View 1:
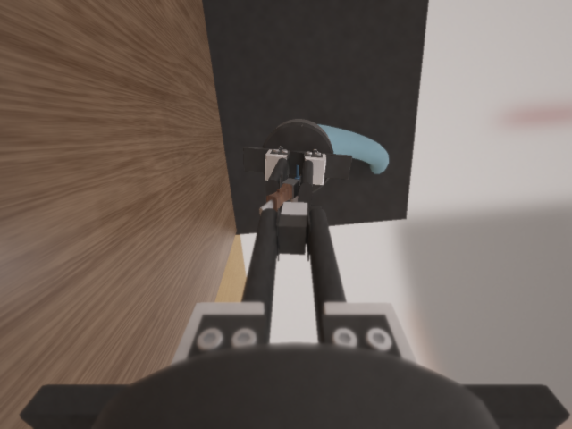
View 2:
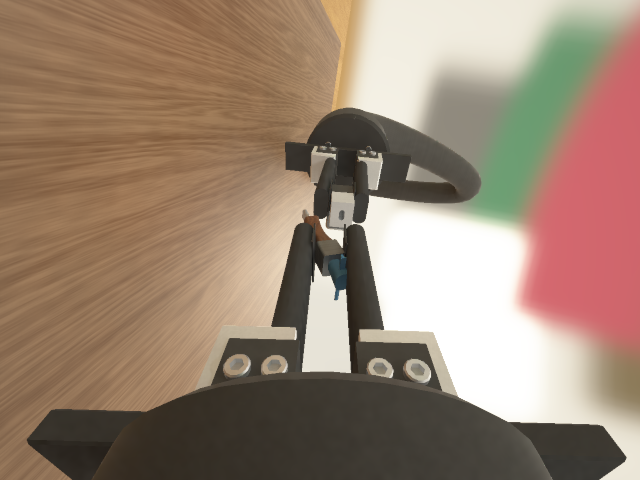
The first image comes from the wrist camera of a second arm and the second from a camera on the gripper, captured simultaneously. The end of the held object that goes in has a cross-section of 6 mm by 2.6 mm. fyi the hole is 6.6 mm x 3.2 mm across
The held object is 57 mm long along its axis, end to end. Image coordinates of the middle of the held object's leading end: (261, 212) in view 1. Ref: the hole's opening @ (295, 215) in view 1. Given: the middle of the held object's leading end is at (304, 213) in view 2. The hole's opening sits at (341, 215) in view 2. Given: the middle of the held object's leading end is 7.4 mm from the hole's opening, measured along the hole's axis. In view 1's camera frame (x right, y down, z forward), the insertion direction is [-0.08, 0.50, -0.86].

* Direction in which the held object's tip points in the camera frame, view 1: [-0.43, 0.45, -0.78]
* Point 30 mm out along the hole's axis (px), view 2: (343, 245)

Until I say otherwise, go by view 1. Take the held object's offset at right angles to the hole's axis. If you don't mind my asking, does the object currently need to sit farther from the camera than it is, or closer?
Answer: closer

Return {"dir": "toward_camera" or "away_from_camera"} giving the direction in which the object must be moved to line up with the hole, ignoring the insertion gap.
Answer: {"dir": "toward_camera"}
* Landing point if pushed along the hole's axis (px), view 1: (258, 218)
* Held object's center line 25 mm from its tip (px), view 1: (280, 196)

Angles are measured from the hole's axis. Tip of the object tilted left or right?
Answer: Left

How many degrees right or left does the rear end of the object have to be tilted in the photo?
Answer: 20.3° left.

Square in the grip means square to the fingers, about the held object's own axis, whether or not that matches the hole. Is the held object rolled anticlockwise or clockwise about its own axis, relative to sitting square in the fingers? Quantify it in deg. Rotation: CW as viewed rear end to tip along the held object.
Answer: 4.3° clockwise
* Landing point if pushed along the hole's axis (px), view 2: (305, 207)
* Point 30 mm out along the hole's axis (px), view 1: (298, 193)

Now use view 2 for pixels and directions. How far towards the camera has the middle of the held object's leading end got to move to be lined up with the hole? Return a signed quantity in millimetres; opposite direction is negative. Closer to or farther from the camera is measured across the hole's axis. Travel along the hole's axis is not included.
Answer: -3.3

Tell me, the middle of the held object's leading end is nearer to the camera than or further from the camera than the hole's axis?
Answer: Nearer
